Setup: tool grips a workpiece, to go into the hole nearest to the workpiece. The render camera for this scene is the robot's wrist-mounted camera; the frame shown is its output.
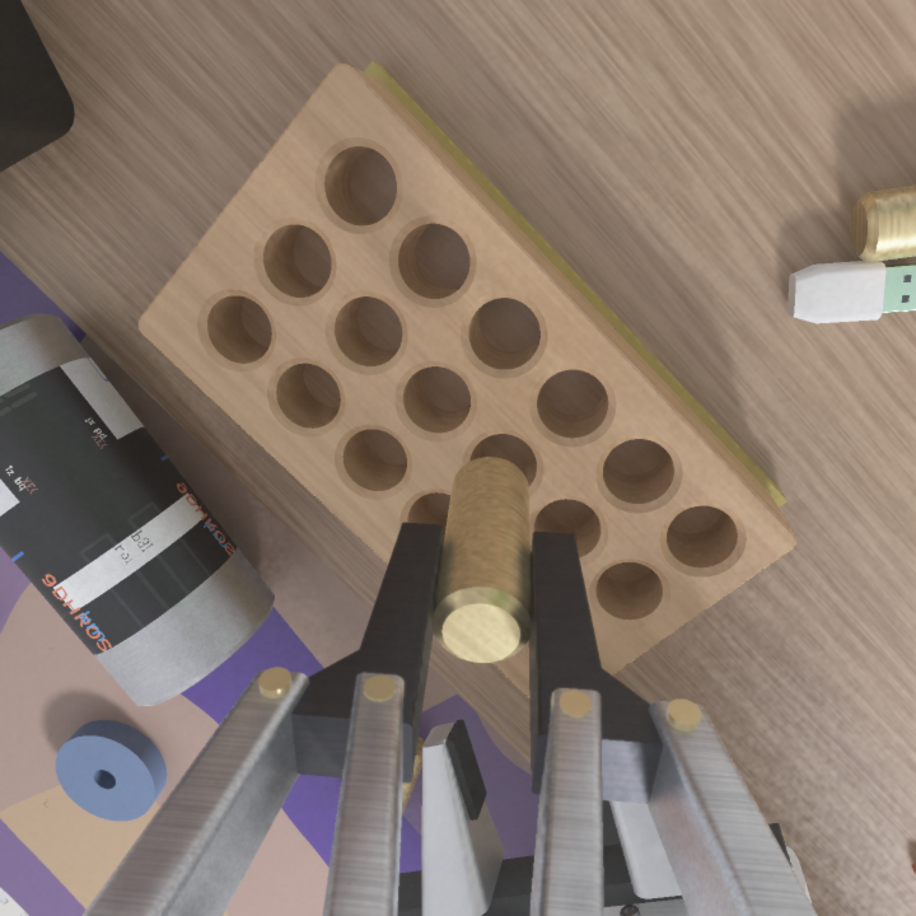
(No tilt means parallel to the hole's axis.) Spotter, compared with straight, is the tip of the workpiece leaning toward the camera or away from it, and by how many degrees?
Toward the camera, 8°

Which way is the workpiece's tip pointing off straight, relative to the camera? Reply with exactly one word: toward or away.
toward

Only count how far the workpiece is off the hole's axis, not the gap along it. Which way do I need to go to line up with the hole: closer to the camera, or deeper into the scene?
Deeper into the scene.

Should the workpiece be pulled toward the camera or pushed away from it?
pushed

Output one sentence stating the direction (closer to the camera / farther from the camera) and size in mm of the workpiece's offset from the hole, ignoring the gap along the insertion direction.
The workpiece is 6.5 mm closer to the camera.

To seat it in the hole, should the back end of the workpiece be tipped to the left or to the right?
left
